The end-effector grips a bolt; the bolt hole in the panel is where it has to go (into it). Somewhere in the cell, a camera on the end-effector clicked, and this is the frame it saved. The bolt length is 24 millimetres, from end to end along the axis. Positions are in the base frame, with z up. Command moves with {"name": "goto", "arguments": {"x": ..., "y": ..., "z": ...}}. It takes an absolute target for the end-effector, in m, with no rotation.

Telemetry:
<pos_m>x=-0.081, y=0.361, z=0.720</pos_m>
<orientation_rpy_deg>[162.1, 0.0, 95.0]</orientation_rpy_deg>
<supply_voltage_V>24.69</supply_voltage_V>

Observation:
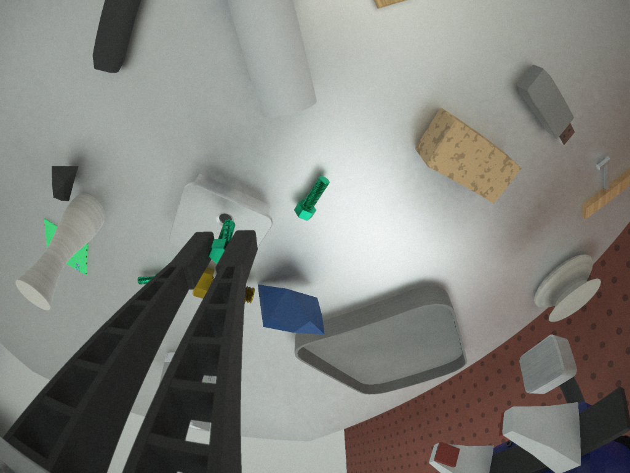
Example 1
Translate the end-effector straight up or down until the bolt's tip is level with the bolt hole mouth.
{"name": "goto", "arguments": {"x": -0.081, "y": 0.361, "z": 0.713}}
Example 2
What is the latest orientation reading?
[162.1, 0.0, 95.0]
